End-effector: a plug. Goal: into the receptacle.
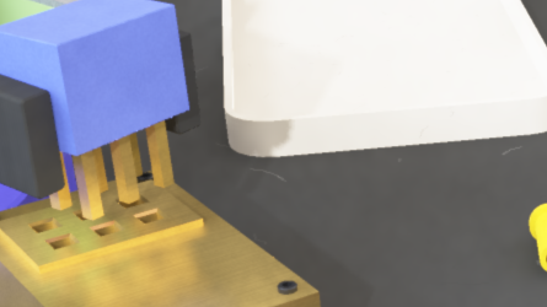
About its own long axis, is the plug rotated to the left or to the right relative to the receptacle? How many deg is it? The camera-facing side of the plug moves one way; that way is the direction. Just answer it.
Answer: 19 degrees right
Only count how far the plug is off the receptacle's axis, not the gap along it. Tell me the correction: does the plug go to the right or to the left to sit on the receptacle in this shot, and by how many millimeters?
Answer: To the left, 5 millimeters
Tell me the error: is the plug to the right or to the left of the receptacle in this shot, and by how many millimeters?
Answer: To the right, 5 millimeters
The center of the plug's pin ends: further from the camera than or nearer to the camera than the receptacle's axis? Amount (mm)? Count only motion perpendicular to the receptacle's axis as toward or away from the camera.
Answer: 1 mm further
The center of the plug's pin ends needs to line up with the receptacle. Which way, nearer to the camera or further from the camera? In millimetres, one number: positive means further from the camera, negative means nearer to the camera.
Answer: -1
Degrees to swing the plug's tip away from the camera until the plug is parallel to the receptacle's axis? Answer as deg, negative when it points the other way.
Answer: +1
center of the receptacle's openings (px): (98, 220)
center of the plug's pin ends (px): (113, 195)
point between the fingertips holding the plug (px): (117, 113)
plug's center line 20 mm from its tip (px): (101, 122)
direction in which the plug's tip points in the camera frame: [0.03, 0.88, 0.47]
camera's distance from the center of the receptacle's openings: 42.8 cm
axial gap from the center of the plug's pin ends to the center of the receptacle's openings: 6 mm
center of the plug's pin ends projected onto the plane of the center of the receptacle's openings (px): (117, 216)
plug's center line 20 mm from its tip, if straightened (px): (101, 123)
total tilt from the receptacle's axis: 1 degree
